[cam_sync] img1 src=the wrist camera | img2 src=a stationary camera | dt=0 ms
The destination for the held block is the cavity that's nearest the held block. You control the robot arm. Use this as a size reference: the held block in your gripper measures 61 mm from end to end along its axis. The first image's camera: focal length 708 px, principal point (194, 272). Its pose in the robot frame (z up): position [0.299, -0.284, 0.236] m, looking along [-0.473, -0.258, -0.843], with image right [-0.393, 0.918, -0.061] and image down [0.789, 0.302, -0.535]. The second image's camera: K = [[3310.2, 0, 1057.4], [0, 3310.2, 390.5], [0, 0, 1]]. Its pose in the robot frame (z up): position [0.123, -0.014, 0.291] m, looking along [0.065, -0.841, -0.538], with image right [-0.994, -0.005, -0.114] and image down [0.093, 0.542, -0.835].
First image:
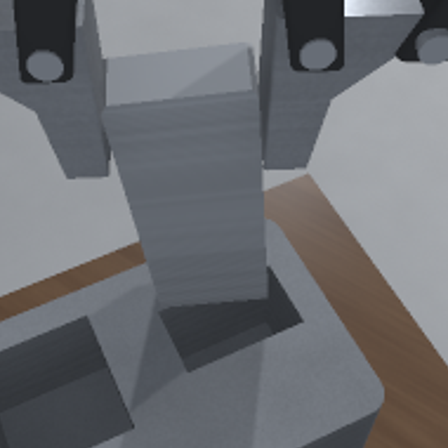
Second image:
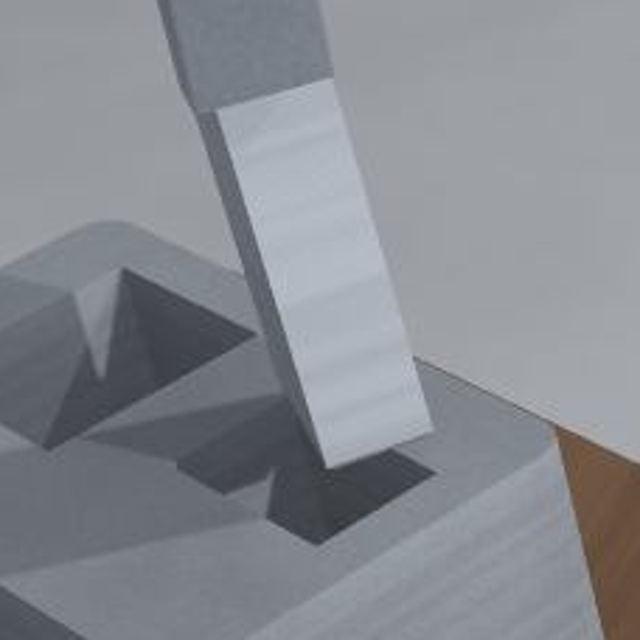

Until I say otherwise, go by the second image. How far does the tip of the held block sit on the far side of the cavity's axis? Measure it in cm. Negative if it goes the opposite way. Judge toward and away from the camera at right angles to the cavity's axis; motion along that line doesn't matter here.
0.41
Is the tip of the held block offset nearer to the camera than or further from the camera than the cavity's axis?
further
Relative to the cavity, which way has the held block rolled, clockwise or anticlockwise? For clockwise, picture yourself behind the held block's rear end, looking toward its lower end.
clockwise
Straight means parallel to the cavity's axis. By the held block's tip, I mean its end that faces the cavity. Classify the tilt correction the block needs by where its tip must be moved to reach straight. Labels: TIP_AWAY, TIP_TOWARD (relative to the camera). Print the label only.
TIP_AWAY
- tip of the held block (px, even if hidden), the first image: (213, 281)
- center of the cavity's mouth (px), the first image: (230, 316)
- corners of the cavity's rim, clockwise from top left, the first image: (158, 312), (269, 265), (304, 321), (187, 373)
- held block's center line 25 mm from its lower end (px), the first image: (201, 215)
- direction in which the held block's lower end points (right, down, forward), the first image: [0.11, 0.52, 0.85]
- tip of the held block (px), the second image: (356, 412)
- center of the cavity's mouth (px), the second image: (301, 468)
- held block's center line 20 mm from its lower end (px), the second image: (308, 254)
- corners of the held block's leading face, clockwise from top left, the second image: (290, 387), (375, 358), (425, 437), (335, 469)
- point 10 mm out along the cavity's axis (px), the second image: (279, 392)
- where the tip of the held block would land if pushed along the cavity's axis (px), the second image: (361, 432)
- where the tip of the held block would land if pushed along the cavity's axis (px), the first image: (213, 287)
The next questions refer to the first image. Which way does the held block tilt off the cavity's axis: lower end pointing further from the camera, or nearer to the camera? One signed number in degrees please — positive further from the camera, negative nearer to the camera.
1.0
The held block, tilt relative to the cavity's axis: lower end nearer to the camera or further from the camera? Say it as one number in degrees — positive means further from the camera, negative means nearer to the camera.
1.0
